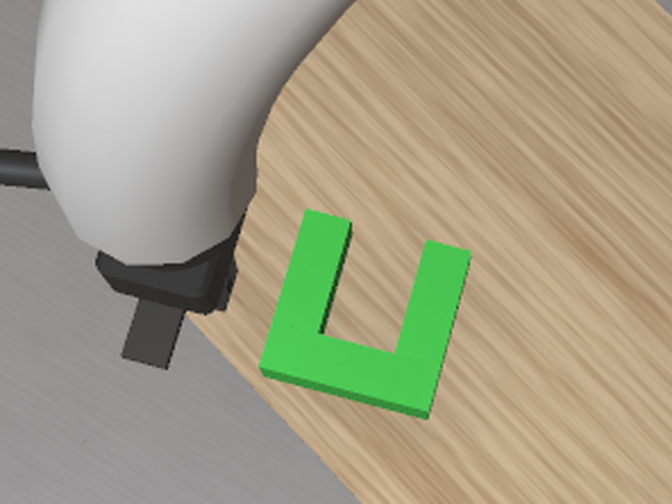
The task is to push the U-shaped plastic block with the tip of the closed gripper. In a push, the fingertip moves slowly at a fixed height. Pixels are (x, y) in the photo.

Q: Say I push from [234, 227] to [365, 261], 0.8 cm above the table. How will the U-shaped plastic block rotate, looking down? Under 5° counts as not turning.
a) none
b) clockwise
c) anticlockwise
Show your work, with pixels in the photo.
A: In the photo, it goes mostly right.
The center of mass is at [363, 324].
The push's line passes above the center of mass.
Pushing right, above the center of mass, turns it clockwise.
Answer: b
